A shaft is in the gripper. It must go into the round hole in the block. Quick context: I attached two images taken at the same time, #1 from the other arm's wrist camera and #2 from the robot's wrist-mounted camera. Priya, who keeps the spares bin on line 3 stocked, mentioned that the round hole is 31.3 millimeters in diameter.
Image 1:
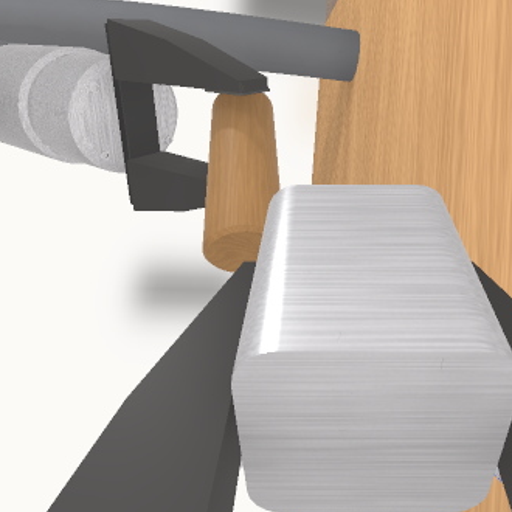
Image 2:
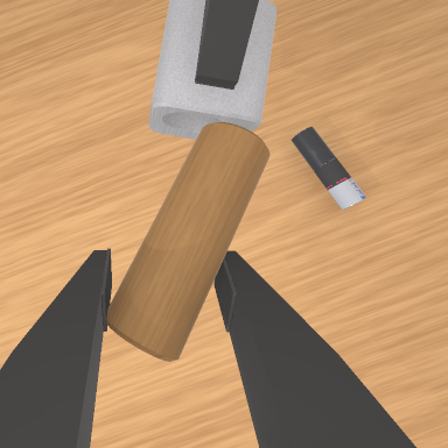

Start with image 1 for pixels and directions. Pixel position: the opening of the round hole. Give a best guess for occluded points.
(335, 245)

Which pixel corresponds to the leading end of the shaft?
(244, 253)

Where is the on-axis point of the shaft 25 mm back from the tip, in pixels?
(243, 198)

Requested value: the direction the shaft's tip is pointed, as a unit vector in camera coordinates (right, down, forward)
[0.14, 0.71, -0.69]

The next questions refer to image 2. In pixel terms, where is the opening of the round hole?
(193, 123)

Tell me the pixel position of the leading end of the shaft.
(235, 141)

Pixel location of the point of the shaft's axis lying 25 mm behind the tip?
(208, 196)

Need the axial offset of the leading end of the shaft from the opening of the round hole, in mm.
13.9

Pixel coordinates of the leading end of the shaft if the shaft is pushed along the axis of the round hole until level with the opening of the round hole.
(240, 107)

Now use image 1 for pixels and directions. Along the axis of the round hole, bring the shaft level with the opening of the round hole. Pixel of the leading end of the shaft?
(237, 281)

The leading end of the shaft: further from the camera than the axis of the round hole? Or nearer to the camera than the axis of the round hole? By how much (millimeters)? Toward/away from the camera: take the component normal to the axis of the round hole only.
18.1 mm further

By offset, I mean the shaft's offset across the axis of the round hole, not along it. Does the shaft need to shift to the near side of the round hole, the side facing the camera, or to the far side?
near

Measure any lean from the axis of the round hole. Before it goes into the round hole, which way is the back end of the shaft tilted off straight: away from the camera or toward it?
The back end is tilted 17° toward the camera.

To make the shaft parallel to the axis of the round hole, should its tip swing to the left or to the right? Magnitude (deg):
10° left

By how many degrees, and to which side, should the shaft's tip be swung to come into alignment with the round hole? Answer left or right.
10 degrees, left

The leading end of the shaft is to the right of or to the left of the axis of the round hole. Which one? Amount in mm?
28.7 mm left

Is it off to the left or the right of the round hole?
left

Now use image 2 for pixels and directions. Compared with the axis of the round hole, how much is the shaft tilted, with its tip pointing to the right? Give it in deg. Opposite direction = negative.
16

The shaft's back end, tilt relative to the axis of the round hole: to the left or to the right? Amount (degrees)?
16° left
